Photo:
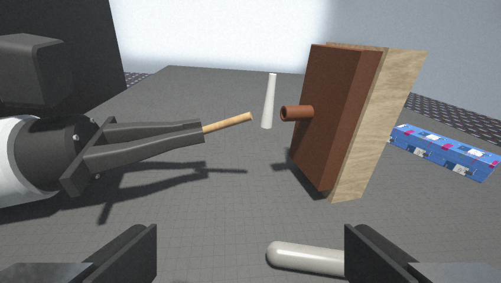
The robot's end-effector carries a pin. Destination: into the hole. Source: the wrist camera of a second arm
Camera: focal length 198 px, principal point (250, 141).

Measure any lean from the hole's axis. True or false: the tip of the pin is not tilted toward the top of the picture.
False
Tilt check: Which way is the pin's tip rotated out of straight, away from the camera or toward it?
The tip is rotated 30° toward the camera.
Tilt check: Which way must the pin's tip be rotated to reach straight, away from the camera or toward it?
The tip must be rotated 30° away from the camera.
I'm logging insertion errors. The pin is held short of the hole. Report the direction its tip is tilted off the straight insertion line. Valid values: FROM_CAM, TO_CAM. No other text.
TO_CAM
